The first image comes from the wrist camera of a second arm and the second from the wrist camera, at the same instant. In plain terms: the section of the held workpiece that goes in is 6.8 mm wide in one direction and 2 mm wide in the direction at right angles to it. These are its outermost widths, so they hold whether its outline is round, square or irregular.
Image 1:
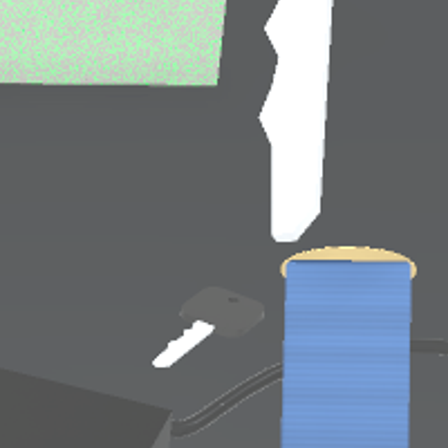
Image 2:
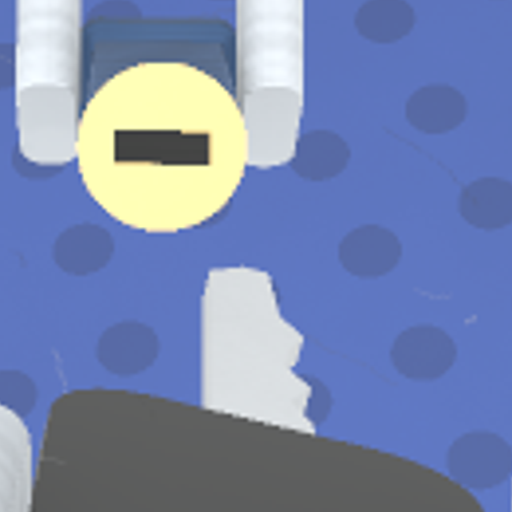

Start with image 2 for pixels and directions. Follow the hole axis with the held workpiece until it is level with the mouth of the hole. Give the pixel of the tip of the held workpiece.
(247, 262)
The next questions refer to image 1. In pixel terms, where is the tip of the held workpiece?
(283, 237)
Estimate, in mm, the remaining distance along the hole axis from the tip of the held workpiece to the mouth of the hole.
6.5 mm
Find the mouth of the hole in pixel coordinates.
(348, 271)
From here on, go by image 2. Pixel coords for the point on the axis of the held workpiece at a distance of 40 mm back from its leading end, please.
(262, 487)
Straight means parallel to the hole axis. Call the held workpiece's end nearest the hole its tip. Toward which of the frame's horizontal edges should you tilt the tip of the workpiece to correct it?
Toward the bottom edge
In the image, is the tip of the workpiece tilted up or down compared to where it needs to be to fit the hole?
up
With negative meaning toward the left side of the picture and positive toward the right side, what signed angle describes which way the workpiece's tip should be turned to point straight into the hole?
-2°
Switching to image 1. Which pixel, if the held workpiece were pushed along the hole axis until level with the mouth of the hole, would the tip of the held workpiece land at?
(282, 299)
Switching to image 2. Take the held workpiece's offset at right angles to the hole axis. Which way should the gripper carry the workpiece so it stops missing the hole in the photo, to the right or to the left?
It should carry it to the left.
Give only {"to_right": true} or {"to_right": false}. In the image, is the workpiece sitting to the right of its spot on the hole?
{"to_right": true}
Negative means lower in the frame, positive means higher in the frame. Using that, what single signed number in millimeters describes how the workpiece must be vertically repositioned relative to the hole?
+8.8 mm
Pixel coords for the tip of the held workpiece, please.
(251, 282)
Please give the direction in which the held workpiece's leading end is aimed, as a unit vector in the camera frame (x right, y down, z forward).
[0.03, -0.39, 0.92]
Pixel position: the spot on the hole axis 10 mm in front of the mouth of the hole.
(163, 172)
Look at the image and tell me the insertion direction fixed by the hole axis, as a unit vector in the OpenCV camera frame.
[0.00, -0.33, 0.94]
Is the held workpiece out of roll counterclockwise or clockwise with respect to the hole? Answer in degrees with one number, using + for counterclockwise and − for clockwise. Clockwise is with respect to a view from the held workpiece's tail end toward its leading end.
-13
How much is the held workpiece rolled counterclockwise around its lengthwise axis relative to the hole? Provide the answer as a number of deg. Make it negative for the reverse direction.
-13
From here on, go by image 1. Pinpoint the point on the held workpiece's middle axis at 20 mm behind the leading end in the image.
(295, 60)
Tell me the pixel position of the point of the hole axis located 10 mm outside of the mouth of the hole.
(350, 170)
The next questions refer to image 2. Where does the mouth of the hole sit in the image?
(162, 147)
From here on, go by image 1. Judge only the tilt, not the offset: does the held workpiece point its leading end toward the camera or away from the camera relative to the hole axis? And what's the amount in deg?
Toward, 4 deg
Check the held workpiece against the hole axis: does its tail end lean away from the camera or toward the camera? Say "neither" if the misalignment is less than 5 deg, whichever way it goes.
neither
